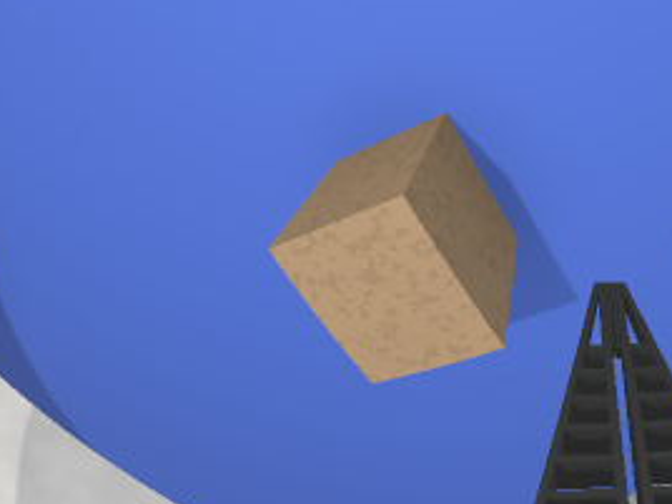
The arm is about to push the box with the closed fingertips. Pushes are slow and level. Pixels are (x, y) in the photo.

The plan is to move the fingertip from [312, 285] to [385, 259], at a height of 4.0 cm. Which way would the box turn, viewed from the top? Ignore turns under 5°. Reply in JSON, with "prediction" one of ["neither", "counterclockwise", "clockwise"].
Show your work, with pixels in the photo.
In the photo, it goes mostly right.
The center of mass is at [407, 245]. Projected to the push's height, it's at [403, 255].
The push's line passes through the center of mass.
Pushing right, through the center of mass, slides it with almost no turn.
Answer: {"prediction": "neither"}
